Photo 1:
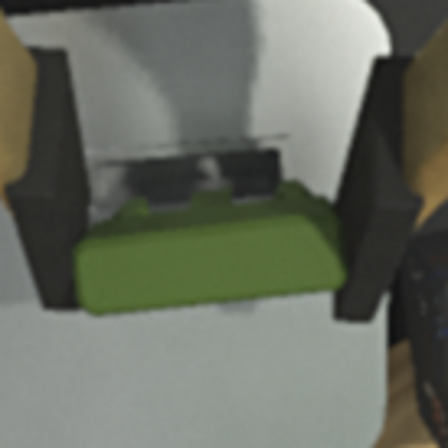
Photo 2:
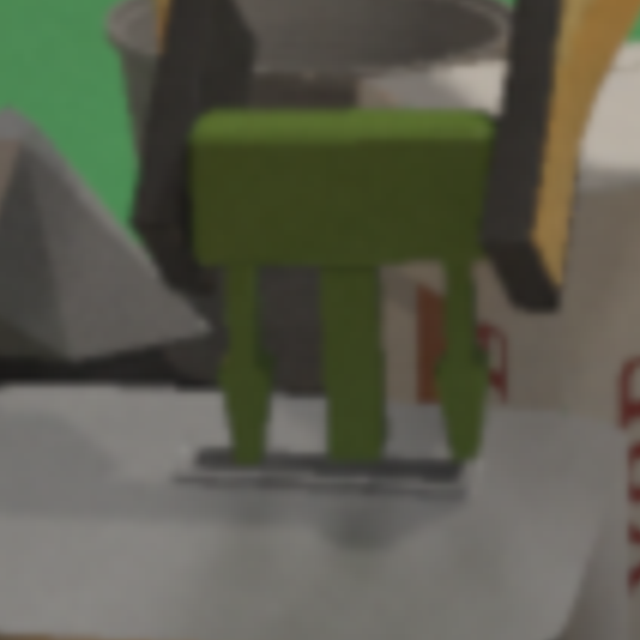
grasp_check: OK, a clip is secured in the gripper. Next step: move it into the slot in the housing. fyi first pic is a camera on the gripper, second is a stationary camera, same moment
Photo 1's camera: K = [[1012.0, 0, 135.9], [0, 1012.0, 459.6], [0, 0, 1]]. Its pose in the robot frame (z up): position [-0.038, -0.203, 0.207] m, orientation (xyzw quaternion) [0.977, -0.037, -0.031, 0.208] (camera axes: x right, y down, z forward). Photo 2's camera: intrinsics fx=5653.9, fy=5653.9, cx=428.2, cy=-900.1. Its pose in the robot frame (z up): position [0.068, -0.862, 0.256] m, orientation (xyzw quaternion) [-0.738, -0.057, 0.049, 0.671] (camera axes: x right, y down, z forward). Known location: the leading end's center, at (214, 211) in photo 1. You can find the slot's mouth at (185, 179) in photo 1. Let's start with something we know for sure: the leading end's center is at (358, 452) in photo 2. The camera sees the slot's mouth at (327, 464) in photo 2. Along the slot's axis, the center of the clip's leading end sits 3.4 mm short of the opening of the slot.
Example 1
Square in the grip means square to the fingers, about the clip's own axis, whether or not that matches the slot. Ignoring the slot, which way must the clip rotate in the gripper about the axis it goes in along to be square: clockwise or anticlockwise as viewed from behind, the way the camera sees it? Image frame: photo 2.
clockwise
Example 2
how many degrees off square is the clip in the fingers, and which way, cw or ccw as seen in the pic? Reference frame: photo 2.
8.9° ccw
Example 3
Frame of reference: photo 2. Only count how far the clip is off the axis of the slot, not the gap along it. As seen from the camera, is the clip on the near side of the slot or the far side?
near
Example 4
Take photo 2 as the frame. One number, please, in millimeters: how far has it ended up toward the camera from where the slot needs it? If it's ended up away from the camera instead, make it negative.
+5.7 mm
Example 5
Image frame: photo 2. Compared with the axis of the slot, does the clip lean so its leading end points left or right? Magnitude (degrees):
Right, 2.7°
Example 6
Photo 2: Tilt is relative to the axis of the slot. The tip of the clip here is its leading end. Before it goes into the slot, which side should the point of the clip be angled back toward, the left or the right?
It should be angled back toward the left.
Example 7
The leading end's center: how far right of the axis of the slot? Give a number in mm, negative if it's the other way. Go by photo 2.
3.6
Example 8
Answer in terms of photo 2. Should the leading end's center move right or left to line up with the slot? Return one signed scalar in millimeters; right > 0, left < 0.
-3.6
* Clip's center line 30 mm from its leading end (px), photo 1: (209, 252)
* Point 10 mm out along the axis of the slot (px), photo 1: (185, 189)
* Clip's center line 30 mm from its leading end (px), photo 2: (347, 199)
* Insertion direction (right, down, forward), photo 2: [0.00, 1.00, 0.10]
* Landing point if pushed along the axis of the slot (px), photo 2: (358, 481)
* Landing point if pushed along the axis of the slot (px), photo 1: (214, 208)
